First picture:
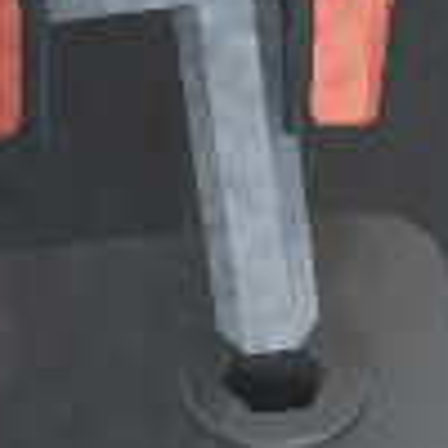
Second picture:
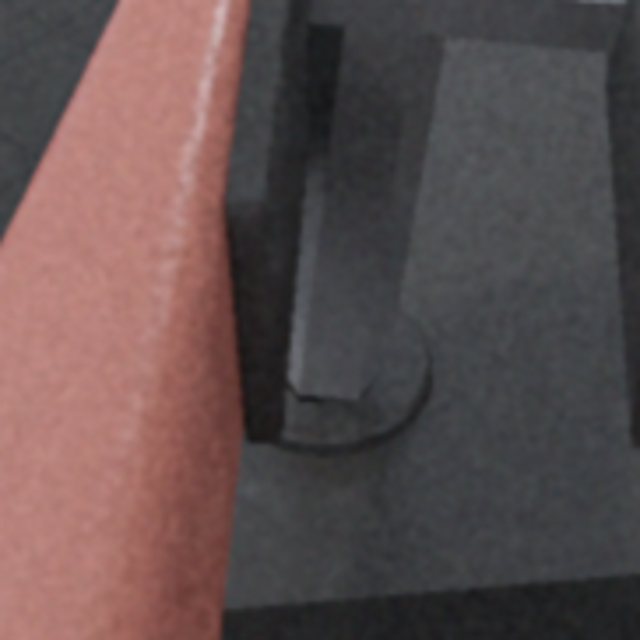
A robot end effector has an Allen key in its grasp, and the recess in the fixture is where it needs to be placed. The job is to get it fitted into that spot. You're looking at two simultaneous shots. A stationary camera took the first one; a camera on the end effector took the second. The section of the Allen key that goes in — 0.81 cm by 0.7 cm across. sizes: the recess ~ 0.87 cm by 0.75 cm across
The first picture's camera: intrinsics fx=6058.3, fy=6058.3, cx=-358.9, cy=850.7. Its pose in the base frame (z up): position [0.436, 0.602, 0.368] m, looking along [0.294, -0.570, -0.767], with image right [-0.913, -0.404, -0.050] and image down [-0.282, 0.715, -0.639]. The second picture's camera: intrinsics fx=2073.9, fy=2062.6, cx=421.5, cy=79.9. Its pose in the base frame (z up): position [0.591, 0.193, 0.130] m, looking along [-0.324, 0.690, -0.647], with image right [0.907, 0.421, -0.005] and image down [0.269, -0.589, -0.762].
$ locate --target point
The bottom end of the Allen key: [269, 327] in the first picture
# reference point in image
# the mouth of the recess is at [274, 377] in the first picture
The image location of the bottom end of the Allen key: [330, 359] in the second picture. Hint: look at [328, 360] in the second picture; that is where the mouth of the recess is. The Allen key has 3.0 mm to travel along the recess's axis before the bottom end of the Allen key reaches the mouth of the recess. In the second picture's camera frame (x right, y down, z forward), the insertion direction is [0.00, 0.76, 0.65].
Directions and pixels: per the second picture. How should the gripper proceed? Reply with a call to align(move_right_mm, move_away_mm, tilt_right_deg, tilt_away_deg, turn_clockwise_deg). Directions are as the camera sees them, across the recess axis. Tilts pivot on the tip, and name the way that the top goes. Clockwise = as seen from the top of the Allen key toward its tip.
align(-0.1, 2.6, -7, 6, -7)
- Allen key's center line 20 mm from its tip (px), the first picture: [243, 131]
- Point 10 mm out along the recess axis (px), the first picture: [278, 288]
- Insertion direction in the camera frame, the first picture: [0.05, 0.64, 0.77]
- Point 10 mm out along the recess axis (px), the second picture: [323, 261]
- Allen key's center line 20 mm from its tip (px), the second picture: [357, 168]
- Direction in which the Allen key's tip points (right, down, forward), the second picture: [-0.12, 0.70, 0.71]
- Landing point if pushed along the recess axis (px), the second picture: [331, 388]
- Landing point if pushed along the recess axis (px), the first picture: [268, 354]
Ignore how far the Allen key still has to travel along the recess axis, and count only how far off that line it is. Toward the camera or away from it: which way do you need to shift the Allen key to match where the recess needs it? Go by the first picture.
Toward
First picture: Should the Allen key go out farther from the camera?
No
